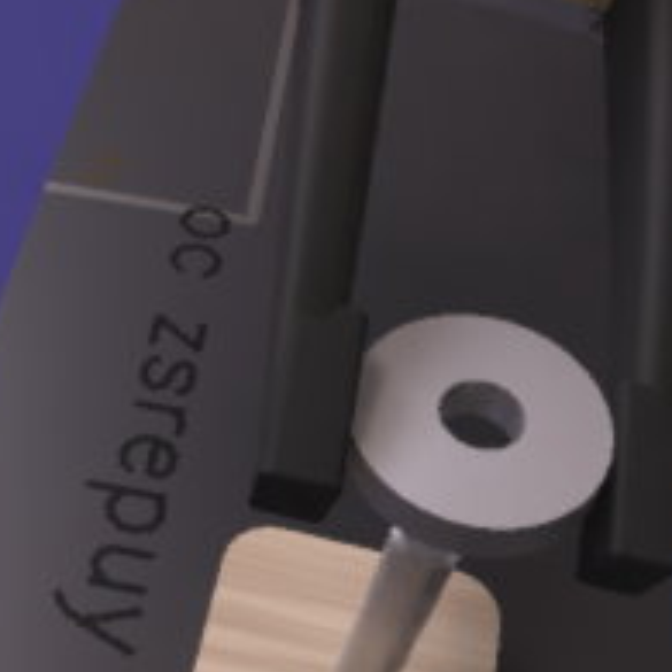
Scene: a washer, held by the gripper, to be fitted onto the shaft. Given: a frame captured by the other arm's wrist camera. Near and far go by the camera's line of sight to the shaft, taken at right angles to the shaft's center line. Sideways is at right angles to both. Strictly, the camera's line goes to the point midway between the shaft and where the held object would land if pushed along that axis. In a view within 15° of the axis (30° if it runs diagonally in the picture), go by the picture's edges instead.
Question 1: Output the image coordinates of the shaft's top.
(430,533)
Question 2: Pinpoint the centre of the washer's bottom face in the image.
(472,447)
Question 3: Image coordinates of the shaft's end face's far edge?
(439,512)
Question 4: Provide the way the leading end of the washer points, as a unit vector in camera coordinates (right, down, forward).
[0.04, 0.56, 0.83]
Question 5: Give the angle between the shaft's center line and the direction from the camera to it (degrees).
38 deg
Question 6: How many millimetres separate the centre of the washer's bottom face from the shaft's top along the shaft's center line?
16.8 mm
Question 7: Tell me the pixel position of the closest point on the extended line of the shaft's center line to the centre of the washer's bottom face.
(471,441)
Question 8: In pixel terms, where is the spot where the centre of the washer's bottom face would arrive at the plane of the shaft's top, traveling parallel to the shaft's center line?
(431,539)
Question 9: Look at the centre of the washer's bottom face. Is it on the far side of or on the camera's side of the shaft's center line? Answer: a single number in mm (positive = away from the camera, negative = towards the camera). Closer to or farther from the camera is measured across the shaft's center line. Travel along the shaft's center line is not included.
-0.8
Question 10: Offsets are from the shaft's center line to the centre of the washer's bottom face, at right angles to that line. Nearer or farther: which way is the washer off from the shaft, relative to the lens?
Nearer
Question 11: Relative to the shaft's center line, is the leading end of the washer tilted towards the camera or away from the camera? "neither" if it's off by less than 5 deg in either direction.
neither
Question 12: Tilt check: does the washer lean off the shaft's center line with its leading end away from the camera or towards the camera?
away
